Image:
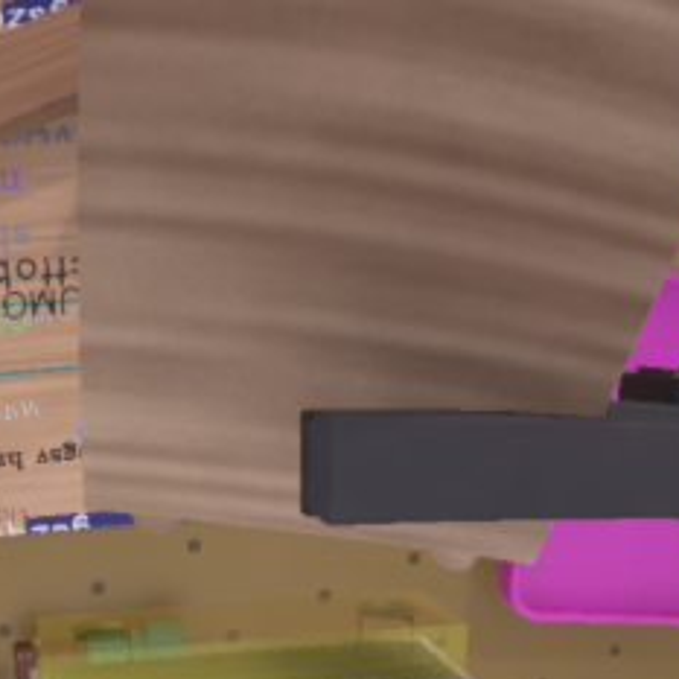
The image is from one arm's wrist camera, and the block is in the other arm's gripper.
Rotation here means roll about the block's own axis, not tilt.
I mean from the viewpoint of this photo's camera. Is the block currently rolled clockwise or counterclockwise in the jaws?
clockwise
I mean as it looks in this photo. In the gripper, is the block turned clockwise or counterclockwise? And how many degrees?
14° clockwise
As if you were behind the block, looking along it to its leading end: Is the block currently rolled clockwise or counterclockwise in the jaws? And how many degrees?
14° clockwise
